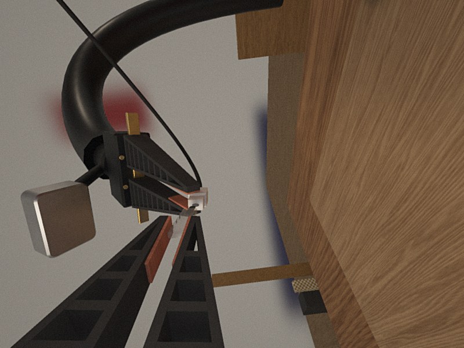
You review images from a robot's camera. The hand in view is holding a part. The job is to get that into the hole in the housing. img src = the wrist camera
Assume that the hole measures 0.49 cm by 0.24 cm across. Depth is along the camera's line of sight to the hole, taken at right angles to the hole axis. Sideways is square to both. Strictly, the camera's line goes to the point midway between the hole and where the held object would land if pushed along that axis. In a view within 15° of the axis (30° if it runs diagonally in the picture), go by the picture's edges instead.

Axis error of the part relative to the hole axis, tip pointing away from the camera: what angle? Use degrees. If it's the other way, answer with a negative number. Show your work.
Tip at (192, 207)
30 mm back along its center line: (180, 226)
If it were straight, that would be at (184, 229)
The difference has a component of 1.5 px toward the camera
At about 1.68 px/mm, that's 1.5 / 1.68 = 0.9 mm
Its rear end leans asin(0.9 / 30) = 2° that way, so its tip points away from the camera
So: 2
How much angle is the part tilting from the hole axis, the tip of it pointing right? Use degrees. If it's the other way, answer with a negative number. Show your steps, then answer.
Tip at (192, 207)
30 mm back along its center line: (180, 226)
If it were straight, that would be at (184, 229)
The difference has a component of 4.4 px left
At about 1.88 px/mm, that's 4.4 / 1.88 = 2.3 mm
Its rear end leans asin(2.3 / 30) = 4° that way, so its tip points right
So: 4
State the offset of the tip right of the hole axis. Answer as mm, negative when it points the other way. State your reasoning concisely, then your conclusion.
Tip at (192, 207), hole at (195, 205)
Gap along the axis ≈ 1.7 mm
Pushed straight in, it lands at (192, 206)
Its miss has a component of 2.4 px left
Scale that way ≈ 1.46 px/mm
Offset = 2.4 / 1.46 = 1.6 mm
So: -1.6
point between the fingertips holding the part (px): (180, 224)
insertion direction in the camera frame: [-0.04, -0.25, 0.97]
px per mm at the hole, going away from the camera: 1.3
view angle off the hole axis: 24°
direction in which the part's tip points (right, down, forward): [0.02, -0.20, 0.98]
